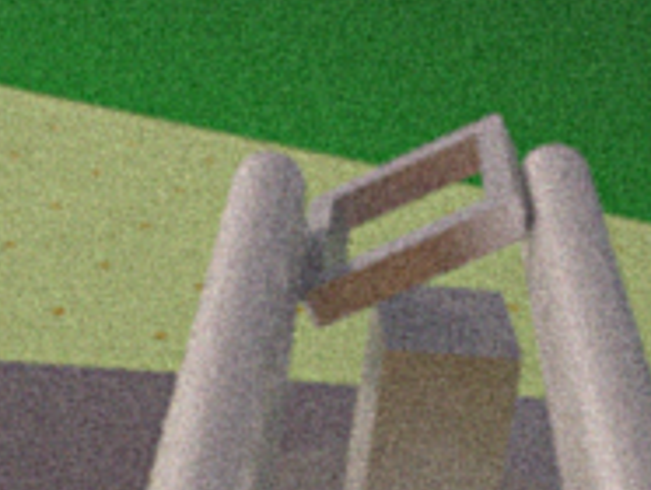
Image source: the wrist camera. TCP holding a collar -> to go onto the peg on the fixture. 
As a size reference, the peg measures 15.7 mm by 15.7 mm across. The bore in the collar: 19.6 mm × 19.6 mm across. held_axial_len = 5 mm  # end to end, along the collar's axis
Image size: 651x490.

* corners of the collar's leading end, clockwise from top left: (329, 230), (515, 145), (534, 235), (314, 333)
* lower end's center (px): (422, 232)
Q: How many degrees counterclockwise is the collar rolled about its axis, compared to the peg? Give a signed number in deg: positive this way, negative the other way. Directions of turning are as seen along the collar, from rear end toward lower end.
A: -5
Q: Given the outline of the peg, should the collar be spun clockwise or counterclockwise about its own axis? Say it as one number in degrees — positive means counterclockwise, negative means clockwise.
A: 5
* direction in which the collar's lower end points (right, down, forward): [0.44, 0.86, 0.28]
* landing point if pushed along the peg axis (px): (411, 301)
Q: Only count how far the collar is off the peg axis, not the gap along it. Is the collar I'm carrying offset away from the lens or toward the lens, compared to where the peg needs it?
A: It's offset away from the lens.
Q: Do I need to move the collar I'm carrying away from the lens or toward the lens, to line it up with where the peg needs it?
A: I need to move it toward the lens.
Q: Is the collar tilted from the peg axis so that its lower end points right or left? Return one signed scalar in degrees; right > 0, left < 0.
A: 34
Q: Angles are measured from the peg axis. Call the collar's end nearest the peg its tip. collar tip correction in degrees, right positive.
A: -34
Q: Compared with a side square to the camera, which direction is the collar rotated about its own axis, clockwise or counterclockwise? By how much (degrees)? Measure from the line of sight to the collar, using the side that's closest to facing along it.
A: 11 degrees clockwise
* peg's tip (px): (446, 318)
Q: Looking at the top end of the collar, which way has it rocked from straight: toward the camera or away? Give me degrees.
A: Toward the camera, 3°
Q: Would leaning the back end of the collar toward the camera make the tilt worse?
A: Yes
